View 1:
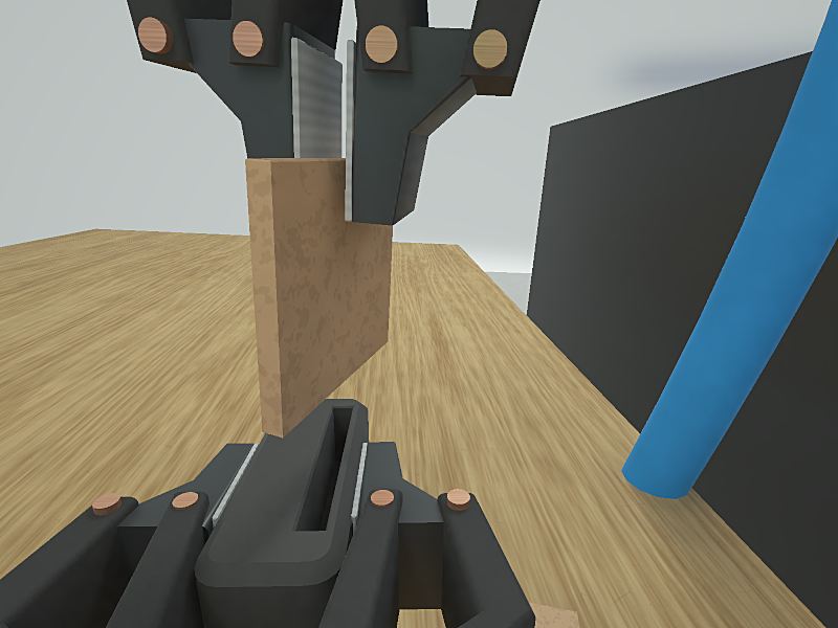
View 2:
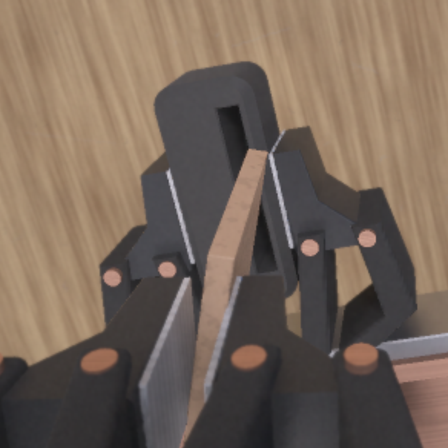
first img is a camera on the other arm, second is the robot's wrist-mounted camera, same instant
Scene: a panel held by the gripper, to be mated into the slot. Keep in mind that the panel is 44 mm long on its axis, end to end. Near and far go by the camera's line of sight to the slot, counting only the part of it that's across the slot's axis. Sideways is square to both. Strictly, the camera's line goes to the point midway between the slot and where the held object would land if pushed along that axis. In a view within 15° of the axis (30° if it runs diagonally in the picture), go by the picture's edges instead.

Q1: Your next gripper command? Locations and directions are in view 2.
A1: Swing the panel's back end 4.4° left, pivoting on its leading end. Twist it 20.9° counterclockwise, as seen from its back end. Shift the panel 0.44 cm left and 0.07 cm toward the camera. Then push it straight in.
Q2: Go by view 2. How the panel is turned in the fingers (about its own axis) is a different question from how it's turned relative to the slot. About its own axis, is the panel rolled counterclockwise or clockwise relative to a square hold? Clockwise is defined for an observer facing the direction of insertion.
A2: Clockwise
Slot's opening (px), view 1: (330,455)
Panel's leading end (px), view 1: (337,378)
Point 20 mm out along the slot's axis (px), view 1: (325,376)
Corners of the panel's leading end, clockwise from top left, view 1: (262,432), (373,339), (387,342), (282,438)
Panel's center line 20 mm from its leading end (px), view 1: (337,288)
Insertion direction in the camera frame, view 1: [-0.01, 0.96, 0.30]
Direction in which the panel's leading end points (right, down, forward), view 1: [-0.06, 0.94, 0.34]
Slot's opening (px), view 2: (247,192)
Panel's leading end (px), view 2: (245,240)
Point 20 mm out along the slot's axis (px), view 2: (229,227)
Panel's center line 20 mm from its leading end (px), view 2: (230,291)
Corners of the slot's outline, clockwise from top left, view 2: (216,109), (237,105), (277,271), (257,274)
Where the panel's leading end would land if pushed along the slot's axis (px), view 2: (262,202)
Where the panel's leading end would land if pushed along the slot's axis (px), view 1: (341,463)
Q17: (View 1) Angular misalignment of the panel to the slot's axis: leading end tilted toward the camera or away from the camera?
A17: Away
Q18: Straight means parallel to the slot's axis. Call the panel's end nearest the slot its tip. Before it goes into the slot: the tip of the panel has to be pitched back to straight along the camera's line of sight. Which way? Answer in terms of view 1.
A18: Toward the lens
